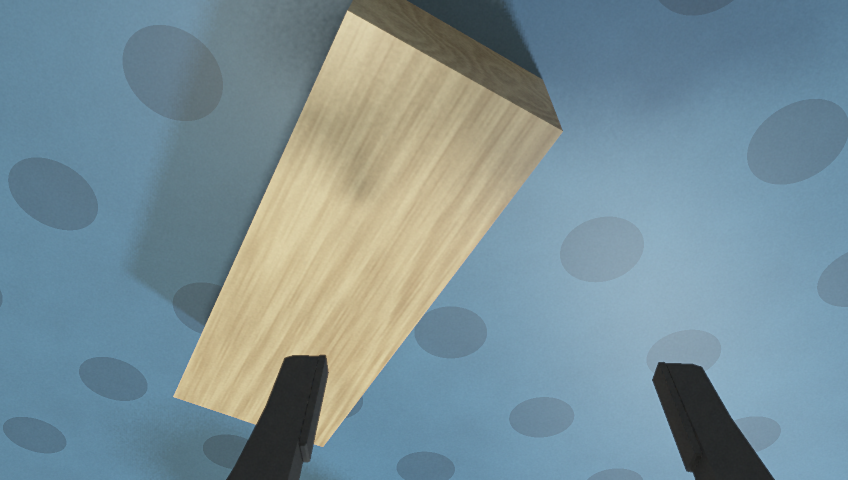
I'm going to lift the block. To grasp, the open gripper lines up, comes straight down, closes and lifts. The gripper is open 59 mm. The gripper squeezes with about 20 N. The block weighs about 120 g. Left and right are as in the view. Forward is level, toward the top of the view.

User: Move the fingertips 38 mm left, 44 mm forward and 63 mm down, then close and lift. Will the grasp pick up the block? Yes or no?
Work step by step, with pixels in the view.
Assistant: Open fingertips: (190, 17) and (449, 19)
Their height above the table: 9 mm
Way in: clear.
The fingers overlap it by 21 mm from their tips.
They only catch its edge, so the first finger pushes it aside.
Answer: No

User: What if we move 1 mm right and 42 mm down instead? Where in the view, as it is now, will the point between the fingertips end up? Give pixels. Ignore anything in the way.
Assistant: (482, 233)

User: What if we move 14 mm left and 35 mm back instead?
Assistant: (415, 475)

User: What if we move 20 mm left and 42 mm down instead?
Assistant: (395, 231)

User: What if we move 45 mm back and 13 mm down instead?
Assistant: (475, 449)

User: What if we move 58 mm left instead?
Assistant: (171, 359)

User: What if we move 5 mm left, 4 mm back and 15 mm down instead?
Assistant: (459, 326)

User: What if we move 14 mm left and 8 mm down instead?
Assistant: (412, 331)
